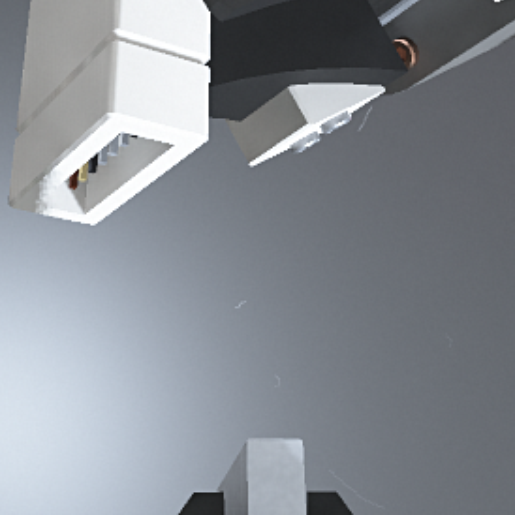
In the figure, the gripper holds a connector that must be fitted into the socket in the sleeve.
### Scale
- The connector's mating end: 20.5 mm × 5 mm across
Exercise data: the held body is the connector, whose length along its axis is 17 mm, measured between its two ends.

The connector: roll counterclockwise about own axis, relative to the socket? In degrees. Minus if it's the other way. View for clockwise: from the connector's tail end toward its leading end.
23
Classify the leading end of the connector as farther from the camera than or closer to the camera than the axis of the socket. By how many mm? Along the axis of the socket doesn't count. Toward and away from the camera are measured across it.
farther, 6 mm
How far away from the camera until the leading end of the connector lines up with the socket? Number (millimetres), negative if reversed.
-6
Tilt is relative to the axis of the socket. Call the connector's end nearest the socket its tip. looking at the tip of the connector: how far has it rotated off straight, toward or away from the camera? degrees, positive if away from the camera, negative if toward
+3°
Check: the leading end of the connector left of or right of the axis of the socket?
right
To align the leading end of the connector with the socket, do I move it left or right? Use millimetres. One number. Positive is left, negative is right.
16
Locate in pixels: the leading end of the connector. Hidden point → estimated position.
[256, 463]
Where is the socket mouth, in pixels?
[101, 176]
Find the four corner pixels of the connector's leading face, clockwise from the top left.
[246, 437], [302, 437], [265, 486], [217, 485]
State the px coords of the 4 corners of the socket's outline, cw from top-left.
[36, 205], [121, 131], [175, 144], [84, 215]
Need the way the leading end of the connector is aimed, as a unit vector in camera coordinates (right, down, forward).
[-0.02, -0.85, 0.53]
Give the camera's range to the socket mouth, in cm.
11.5 cm
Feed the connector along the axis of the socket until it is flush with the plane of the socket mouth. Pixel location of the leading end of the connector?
[255, 204]
